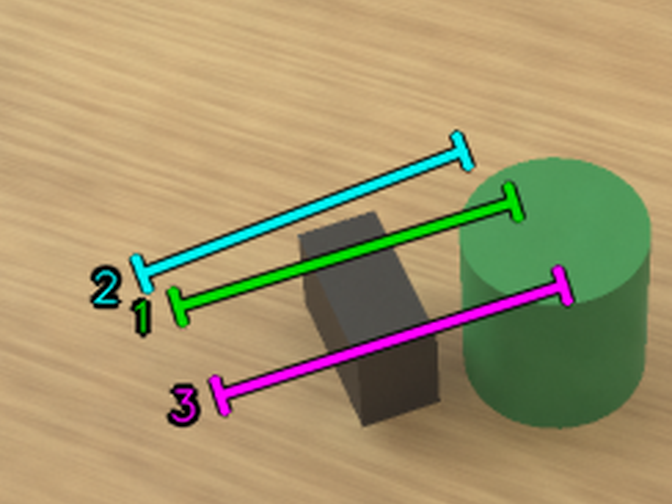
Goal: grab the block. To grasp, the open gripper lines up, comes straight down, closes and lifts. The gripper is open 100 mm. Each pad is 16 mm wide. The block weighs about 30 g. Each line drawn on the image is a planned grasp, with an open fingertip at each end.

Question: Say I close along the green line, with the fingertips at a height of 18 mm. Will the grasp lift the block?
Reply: Yes
